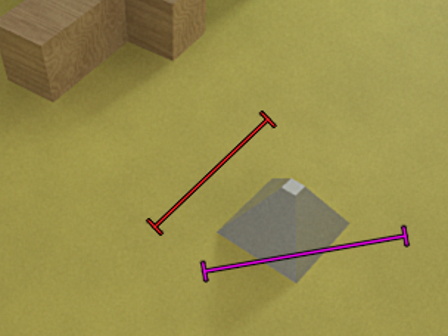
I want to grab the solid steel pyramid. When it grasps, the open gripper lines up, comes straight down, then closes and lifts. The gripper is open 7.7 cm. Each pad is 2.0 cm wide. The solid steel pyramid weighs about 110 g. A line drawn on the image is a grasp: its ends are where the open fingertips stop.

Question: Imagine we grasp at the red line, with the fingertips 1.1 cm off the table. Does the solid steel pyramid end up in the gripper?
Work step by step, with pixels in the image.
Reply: Open fingertips: (154, 226) and (267, 119)
Way in: clear.
Between the pads: nothing. They close 1.2 cm to the side of it.
Answer: No.
